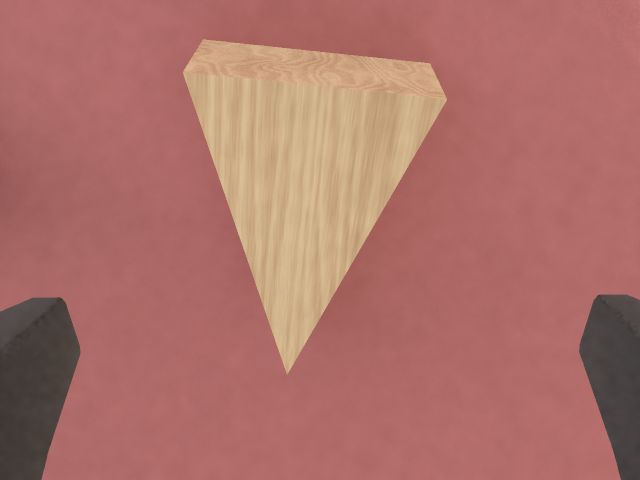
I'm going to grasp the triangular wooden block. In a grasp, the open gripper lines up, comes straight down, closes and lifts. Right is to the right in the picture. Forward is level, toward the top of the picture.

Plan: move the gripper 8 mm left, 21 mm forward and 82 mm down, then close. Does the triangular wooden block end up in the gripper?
Yes

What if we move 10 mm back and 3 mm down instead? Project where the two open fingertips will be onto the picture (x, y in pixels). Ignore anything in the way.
[88, 347] and [570, 345]

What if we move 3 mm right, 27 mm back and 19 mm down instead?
[135, 352] and [547, 351]
